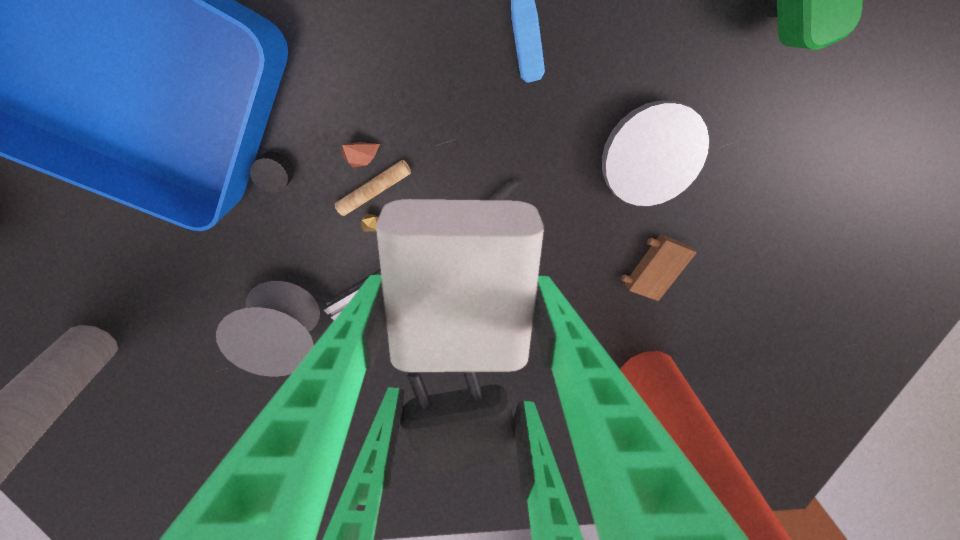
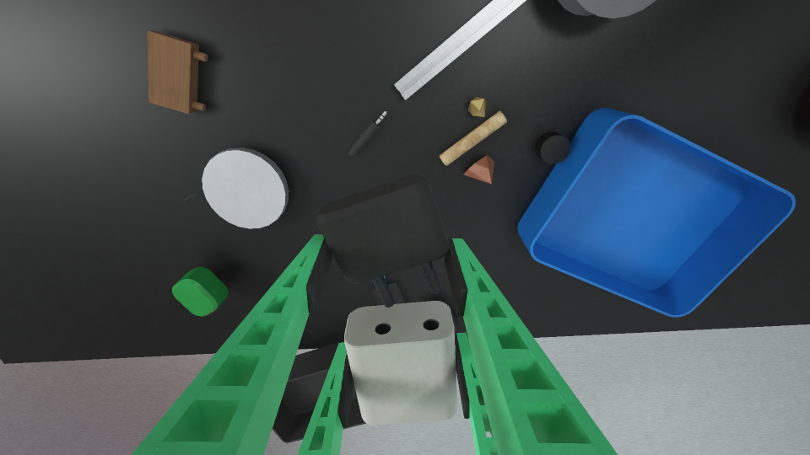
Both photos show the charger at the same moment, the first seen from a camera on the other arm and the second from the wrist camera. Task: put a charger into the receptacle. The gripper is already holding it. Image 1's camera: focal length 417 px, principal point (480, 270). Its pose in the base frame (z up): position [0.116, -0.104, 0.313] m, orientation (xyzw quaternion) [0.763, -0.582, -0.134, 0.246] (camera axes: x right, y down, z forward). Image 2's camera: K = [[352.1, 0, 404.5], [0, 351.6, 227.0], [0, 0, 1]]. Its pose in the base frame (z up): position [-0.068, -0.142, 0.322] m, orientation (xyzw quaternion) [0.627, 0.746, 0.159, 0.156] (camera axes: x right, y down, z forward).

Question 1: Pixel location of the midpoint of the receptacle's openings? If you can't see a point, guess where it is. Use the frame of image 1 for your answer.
(449, 352)
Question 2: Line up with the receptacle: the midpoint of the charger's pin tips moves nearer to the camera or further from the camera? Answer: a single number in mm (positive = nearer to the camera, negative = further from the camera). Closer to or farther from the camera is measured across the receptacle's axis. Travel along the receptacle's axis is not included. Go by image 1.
+4
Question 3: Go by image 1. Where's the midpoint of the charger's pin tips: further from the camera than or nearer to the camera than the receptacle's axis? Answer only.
further
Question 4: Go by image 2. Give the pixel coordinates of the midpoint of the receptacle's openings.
(407, 326)
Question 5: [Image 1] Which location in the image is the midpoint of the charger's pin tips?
(439, 368)
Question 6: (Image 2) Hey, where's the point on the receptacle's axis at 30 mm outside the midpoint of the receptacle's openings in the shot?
(399, 262)
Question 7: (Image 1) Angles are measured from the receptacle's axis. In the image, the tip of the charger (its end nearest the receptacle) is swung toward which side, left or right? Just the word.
left
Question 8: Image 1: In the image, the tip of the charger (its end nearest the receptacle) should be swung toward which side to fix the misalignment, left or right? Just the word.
right
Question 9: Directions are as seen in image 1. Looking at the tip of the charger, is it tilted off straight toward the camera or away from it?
Away
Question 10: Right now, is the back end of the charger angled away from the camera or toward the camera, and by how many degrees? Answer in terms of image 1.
Toward the camera, 1.5 degrees
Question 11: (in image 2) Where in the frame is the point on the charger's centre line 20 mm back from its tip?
(395, 256)
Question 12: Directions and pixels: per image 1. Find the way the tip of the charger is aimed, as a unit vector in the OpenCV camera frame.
[-0.21, -0.84, -0.50]
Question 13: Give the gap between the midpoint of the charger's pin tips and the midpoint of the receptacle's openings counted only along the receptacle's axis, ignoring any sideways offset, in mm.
11
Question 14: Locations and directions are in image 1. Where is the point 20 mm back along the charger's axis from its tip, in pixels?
(454, 408)
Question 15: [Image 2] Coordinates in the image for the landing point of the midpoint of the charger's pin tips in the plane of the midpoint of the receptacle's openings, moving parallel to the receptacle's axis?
(415, 318)
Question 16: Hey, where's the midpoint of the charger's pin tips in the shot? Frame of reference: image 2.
(413, 297)
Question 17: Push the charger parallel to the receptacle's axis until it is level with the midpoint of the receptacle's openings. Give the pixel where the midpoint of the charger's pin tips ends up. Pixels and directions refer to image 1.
(439, 344)
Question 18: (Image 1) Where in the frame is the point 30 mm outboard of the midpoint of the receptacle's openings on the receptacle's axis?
(450, 416)
